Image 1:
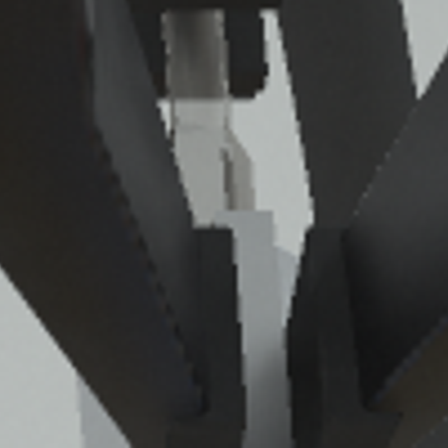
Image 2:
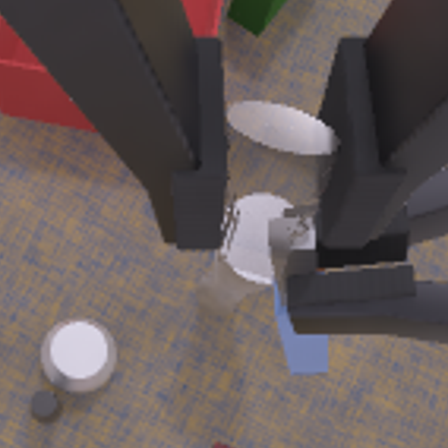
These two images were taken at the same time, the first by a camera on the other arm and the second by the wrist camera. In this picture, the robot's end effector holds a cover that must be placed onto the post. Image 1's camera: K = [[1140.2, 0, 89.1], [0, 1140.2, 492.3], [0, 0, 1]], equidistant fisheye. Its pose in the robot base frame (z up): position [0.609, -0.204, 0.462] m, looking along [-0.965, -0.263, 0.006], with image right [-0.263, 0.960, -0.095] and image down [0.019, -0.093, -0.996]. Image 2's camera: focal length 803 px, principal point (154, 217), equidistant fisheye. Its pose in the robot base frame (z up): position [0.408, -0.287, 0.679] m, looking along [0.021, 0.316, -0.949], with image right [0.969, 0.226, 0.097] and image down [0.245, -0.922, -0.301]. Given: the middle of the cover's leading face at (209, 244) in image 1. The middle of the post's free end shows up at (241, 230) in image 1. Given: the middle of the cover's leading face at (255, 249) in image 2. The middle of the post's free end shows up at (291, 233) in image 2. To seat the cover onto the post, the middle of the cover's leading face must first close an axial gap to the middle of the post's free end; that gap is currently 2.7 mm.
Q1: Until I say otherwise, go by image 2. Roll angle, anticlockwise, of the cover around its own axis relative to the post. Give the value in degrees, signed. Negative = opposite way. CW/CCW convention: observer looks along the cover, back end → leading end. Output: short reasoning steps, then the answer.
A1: Across its leading end, its midline runs from (225, 239) to (286, 258)
Matched to the post, that would run from (223, 249) to (288, 248)
So it's rolled about 20° clockwise
Answer: -20
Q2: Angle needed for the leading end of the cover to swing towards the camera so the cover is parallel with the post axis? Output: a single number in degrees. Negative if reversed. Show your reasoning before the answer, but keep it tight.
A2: Leading end at (255, 249)
50 mm back along its center line: (275, 157)
If it were straight, that would be at (230, 158)
The difference has a component of 7.6 px nearer to the camera
At about 5.01 px/mm, that's 7.6 / 5.01 = 1.5 mm
Its back end leans asin(1.5 / 50) = 2° that way, so its leading end points further from the camera
Answer: 2
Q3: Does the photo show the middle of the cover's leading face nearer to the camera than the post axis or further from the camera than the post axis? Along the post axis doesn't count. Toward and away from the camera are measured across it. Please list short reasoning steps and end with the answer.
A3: Image 2: leading end at (255, 249), post at (291, 233)
Image 1: leading end at (209, 244), post at (241, 230)
Let g be the gap along the axis, d the offset away from image 2's camera, and s the offset to the right in image 2
s ≈ -9.1 mm
In image 2 it looks -2.4 mm out along the axis: 0.35 g + 0.94 d + 0.06 s = -2.4
In image 1 it looks -1.8 mm out along the axis: 0.86 g - 0.13 d + 0.49 s = -1.8
Solving: g = 2.6 mm, d = -3.0 mm
Answer: Nearer
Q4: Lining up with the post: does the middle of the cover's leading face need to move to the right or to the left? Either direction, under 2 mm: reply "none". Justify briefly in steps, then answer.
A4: Leading end at (255, 249), post at (291, 233)
Gap along the axis ≈ 2.7 mm
Pushed straight on, it lands at (256, 252)
Its miss has a component of 37.7 px to the left
Scale that way ≈ 4.15 px/mm
Offset = 37.7 / 4.15 = 9.1 mm
Answer: Right
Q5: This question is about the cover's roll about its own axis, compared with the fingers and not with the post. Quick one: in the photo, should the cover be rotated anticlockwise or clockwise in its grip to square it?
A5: It should be rotated anticlockwise in its grip.
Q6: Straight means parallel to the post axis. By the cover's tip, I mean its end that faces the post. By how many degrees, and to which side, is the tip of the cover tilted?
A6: 9° to the left
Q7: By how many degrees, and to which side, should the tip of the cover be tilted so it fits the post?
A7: 9° to the right
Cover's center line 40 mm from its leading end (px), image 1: (194, 24)
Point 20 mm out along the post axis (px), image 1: (232, 120)
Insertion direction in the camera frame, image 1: [0.01, 0.95, -0.30]
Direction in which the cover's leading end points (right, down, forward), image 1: [0.02, 0.99, -0.15]
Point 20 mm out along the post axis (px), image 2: (286, 201)
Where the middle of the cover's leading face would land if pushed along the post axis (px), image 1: (210, 259)
